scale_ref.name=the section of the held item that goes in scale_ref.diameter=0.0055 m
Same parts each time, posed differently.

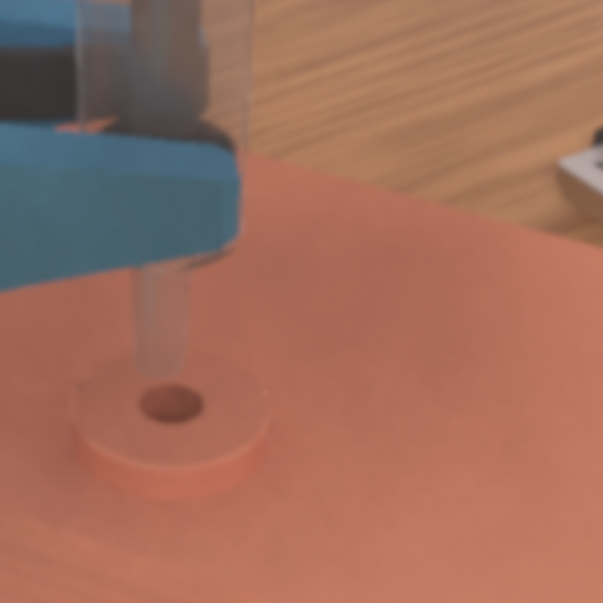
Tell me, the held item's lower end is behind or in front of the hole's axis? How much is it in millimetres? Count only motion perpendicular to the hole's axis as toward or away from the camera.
In front, 0.2 mm
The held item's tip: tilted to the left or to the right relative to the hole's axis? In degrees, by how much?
0°
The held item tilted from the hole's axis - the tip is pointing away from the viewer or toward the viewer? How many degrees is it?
Away, 1°
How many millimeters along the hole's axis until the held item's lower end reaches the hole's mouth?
4.6 mm

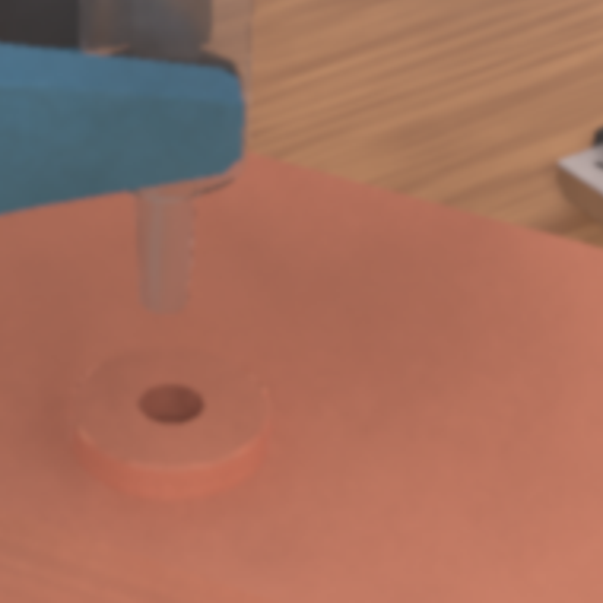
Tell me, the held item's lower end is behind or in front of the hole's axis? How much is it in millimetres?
Behind, 3.0 mm
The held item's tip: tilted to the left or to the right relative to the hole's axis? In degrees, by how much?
0°
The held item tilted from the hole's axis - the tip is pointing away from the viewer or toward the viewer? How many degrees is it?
0°
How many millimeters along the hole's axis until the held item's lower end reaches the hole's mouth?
9.5 mm

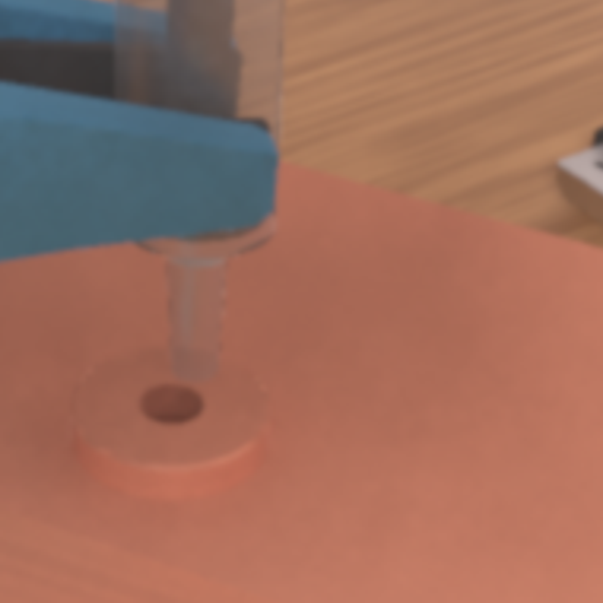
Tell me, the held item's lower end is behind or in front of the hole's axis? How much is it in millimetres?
Behind, 2.0 mm
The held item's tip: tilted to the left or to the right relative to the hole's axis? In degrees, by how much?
Right, 1°
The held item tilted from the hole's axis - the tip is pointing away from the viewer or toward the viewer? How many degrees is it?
Toward, 6°
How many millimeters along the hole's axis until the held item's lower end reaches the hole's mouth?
2.5 mm

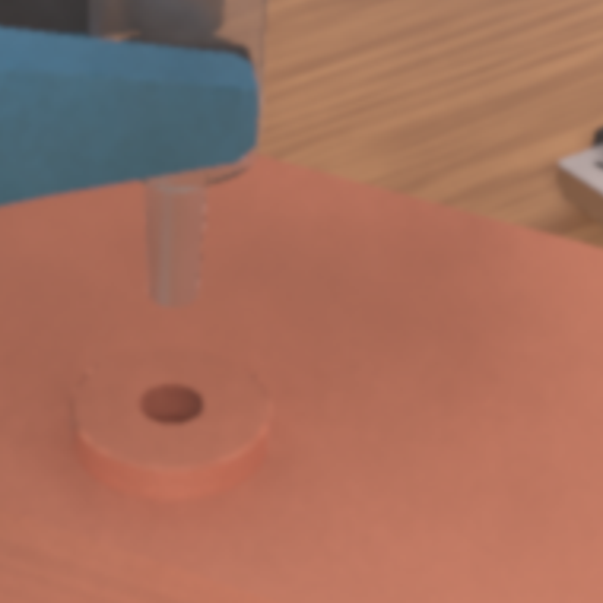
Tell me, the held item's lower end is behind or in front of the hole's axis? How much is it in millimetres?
0.0 mm
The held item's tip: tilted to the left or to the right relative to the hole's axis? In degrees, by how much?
0°
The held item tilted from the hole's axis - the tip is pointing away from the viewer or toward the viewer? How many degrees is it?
0°
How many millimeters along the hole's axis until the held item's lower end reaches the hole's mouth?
12.3 mm
